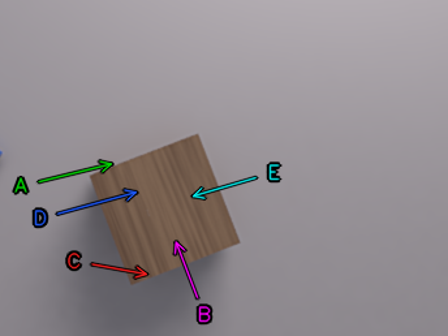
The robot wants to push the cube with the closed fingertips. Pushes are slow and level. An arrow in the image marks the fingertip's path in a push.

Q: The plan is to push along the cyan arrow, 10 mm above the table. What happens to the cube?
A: It slides along with almost no turn.
